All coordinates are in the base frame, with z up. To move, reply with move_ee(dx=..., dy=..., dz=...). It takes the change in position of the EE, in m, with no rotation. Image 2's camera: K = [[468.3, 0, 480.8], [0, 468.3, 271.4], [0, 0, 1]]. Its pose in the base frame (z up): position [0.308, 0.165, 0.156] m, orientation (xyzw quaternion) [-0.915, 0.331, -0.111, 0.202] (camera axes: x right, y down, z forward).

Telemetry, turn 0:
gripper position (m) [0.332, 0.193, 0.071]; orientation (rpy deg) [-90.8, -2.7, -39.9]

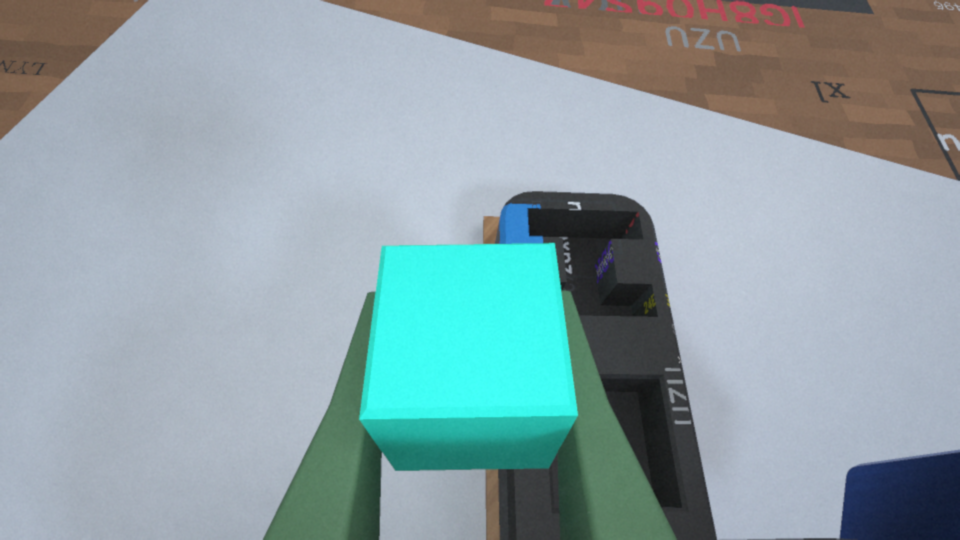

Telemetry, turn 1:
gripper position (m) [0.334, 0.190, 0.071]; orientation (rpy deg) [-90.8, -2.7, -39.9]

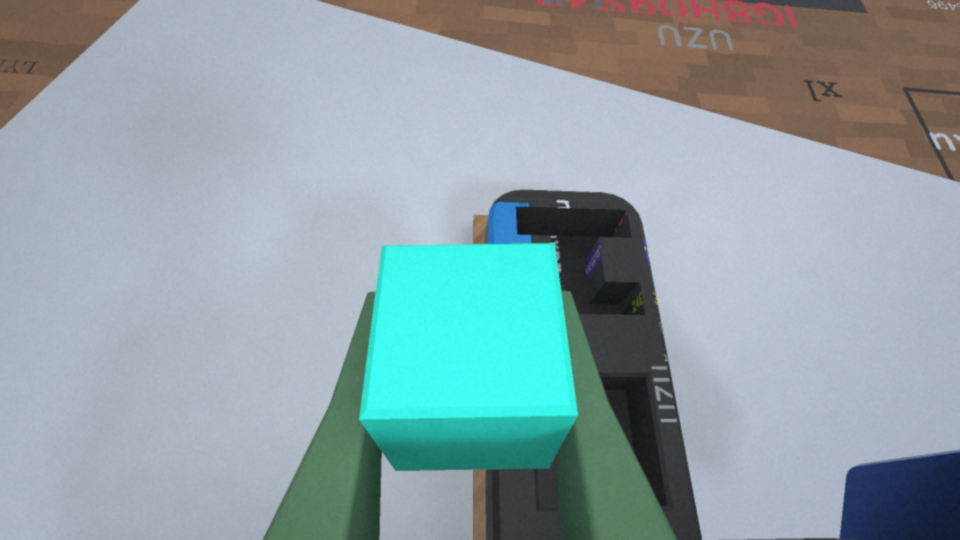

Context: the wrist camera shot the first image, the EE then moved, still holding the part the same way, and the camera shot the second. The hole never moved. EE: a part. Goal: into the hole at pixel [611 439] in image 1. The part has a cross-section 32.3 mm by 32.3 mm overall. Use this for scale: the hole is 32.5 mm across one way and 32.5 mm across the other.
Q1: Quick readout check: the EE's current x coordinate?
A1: 0.334 m
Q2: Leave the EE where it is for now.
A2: move_ee(dx=0.000, dy=0.000, dz=0.000)
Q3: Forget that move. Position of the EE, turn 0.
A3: [0.332, 0.193, 0.071]
